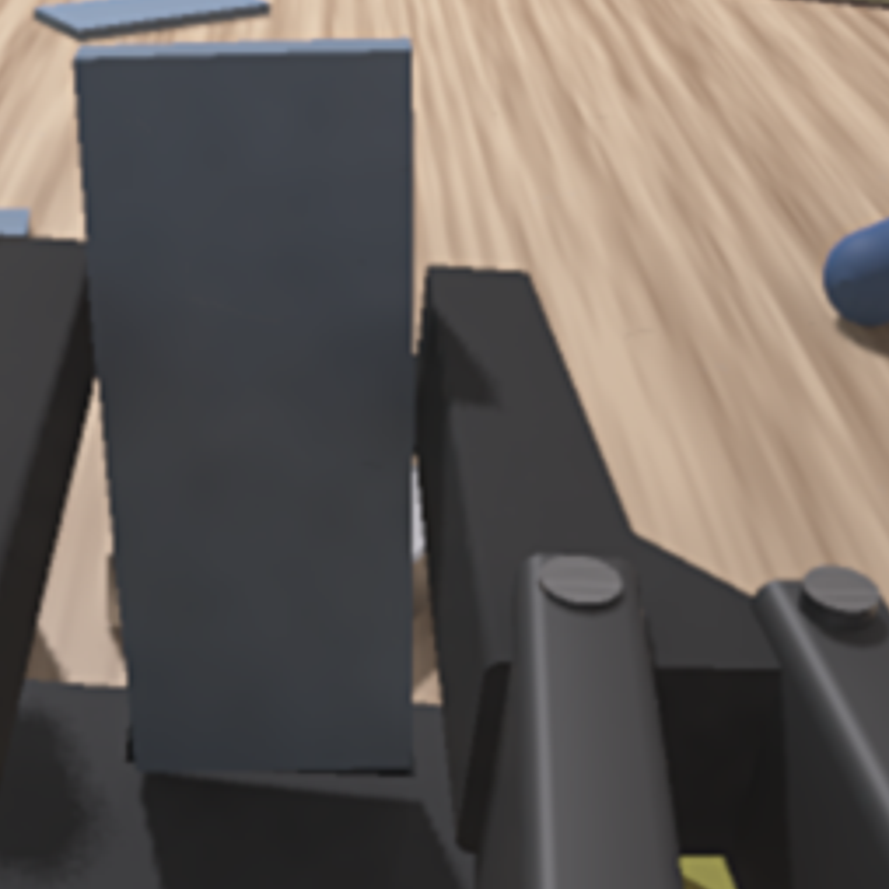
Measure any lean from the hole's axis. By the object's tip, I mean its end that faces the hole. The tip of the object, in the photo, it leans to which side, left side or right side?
right

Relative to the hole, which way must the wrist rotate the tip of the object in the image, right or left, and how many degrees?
Left, 6 degrees

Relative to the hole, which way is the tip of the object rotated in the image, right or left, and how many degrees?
Right, 6 degrees

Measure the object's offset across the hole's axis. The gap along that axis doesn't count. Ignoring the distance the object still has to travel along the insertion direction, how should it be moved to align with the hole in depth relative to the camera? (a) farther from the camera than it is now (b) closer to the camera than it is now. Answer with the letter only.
a

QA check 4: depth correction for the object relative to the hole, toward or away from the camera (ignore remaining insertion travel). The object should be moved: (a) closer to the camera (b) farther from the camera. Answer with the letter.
b
